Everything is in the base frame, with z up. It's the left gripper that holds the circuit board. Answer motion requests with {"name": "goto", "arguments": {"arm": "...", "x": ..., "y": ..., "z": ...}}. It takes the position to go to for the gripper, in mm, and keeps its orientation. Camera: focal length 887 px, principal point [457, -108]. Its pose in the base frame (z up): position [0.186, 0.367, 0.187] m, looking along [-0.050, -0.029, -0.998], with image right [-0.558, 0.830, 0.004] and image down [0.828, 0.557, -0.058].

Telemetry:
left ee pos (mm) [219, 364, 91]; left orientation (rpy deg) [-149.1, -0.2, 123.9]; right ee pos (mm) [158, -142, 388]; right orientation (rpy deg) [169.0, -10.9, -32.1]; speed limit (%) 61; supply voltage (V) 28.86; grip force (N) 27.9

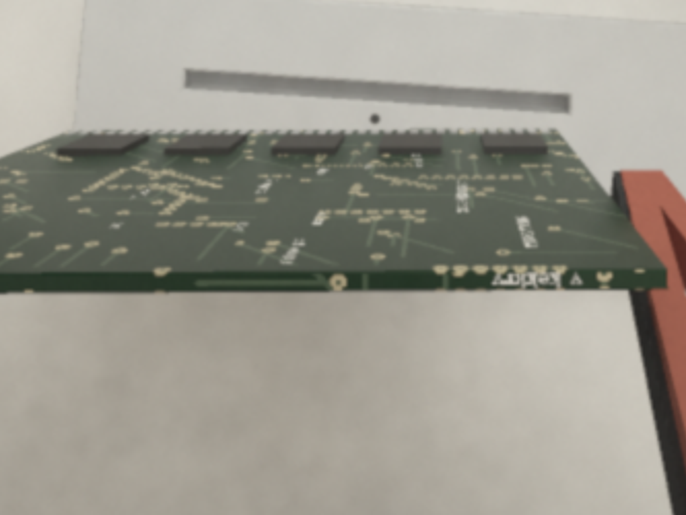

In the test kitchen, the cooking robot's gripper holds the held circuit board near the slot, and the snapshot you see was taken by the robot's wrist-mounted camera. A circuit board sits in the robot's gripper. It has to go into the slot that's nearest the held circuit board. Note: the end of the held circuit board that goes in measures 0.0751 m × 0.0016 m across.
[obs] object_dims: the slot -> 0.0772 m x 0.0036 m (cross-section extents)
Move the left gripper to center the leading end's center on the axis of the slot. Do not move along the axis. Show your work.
Now at [219, 364, 91]
Move by [-3, 5, 0]
x: 219 - 3 = 216
y: 364 + 5 = 369
z: 91 + 0 = 91
Answer: {"name": "goto", "arguments": {"arm": "left", "x": 216, "y": 369, "z": 91}}

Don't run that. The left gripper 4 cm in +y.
{"name": "goto", "arguments": {"arm": "left", "x": 219, "y": 404, "z": 91}}
